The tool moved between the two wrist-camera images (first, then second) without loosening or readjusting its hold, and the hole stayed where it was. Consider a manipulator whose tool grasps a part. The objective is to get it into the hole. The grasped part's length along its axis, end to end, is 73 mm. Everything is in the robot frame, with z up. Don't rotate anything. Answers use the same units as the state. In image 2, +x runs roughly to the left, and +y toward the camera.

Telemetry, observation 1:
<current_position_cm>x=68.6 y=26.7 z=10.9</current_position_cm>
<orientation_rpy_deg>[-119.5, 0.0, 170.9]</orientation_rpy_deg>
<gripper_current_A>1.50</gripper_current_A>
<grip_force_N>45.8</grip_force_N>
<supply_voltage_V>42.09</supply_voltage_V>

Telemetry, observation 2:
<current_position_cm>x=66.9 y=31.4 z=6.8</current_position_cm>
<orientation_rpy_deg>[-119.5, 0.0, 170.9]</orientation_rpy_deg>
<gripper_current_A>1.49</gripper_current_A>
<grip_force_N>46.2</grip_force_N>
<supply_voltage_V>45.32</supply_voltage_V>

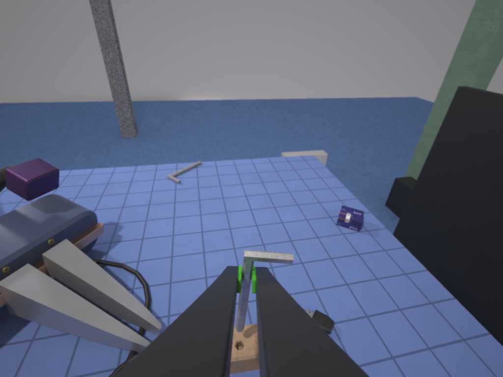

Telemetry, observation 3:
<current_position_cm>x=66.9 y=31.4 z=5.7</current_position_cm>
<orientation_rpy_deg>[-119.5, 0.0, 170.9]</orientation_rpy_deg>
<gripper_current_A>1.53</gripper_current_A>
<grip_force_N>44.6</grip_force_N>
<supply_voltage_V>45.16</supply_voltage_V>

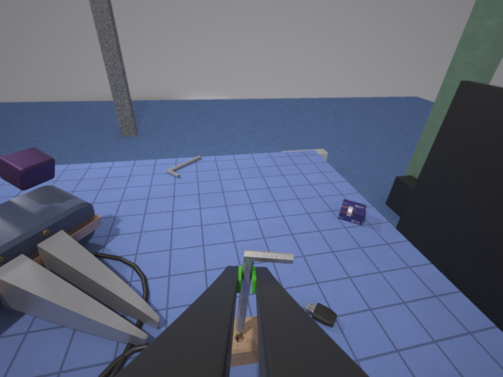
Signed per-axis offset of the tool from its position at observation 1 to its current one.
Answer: x=-1.7 y=4.7 z=-5.2
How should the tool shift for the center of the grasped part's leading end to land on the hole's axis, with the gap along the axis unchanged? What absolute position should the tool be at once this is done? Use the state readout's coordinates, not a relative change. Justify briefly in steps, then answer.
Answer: Now at x=66.9 y=31.4 z=5.7
Move by x=0.0 y=0.3 z=0.0
x: 66.9 + 0.0 = 66.9
y: 31.4 + 0.3 = 31.7
z: 5.7 + 0.0 = 5.7
Answer: x=66.9 y=31.7 z=5.7
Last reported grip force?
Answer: 44.6 N
